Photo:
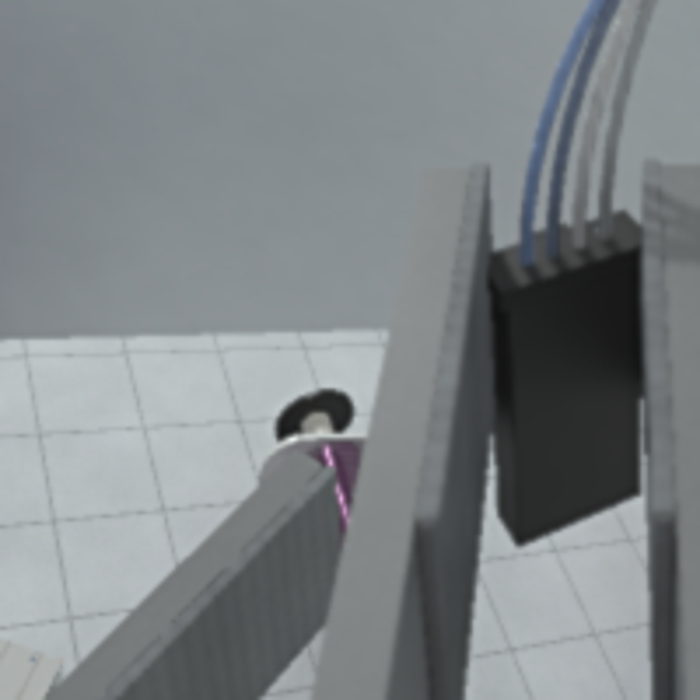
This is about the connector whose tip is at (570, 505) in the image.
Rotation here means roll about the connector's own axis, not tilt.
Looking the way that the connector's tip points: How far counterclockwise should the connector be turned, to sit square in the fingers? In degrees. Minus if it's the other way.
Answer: -28
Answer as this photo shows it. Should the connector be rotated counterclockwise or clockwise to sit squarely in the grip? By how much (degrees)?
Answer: clockwise, 28 degrees
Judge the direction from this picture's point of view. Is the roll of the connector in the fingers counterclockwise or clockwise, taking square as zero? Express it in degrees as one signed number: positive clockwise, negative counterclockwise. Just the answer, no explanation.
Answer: -28
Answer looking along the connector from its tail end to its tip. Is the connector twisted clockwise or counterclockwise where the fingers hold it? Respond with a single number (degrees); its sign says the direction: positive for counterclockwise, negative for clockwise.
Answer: 28
